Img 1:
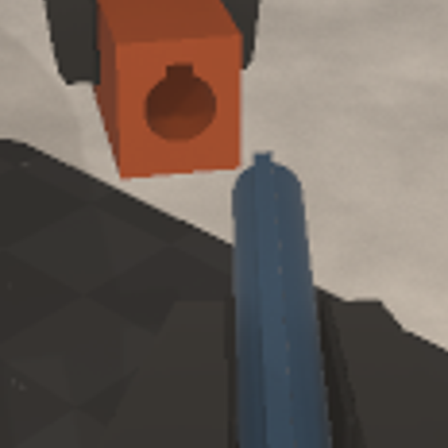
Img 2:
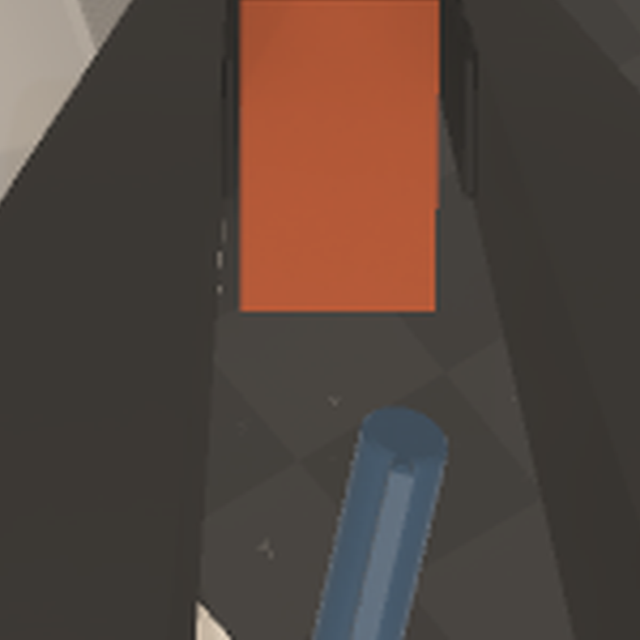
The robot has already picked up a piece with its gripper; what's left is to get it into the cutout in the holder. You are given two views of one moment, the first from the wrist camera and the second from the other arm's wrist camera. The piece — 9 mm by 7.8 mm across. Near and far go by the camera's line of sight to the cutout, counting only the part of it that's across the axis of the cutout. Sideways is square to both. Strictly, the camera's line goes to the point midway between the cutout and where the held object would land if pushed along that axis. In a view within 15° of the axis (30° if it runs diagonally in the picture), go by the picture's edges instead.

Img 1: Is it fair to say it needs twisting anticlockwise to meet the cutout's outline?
No

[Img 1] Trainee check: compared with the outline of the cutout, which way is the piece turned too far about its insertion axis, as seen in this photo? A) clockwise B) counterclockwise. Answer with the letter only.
B

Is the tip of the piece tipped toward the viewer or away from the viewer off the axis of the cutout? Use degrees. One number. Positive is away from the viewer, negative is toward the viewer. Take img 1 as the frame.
+4.7

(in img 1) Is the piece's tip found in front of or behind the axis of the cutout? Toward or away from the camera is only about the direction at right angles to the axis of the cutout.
behind

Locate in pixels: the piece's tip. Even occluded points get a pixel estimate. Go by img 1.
[267, 192]

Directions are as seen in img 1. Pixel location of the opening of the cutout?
[180, 107]

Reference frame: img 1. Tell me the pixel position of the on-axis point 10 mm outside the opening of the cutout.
[195, 142]

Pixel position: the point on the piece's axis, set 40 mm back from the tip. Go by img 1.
[281, 401]

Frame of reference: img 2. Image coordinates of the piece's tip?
[406, 431]

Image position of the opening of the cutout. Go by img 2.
[334, 251]

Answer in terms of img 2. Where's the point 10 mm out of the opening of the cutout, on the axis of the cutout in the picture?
[333, 360]

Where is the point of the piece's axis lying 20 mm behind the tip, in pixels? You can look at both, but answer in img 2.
[359, 630]

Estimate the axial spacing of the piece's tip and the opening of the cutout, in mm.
19 mm

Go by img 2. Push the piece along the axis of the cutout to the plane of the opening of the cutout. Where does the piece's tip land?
[409, 234]

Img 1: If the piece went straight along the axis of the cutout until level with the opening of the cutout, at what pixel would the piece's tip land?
[232, 124]

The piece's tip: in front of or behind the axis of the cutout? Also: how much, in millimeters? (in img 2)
behind, 3 mm

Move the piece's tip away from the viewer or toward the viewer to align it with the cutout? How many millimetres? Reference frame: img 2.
toward, 3 mm
